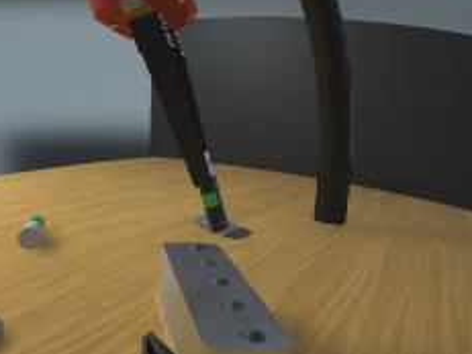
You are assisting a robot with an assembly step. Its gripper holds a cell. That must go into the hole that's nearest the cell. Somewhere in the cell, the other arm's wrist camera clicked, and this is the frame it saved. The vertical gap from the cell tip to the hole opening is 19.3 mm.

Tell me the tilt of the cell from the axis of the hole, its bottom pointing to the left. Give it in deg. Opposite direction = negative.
-20
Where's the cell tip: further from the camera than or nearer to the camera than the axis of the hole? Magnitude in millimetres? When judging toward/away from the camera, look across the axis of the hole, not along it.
Can't tell exactly from this view: somewhere between 5 mm nearer and 12 mm further. I'd look again from closer, or from another side.
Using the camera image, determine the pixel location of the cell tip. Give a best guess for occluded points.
x=220, y=230
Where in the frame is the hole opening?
x=207, y=262
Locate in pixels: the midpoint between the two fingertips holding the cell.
x=204, y=184
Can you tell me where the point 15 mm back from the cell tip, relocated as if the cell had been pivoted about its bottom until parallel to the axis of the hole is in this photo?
x=222, y=203
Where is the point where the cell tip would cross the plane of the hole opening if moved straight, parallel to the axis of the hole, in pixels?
x=217, y=264
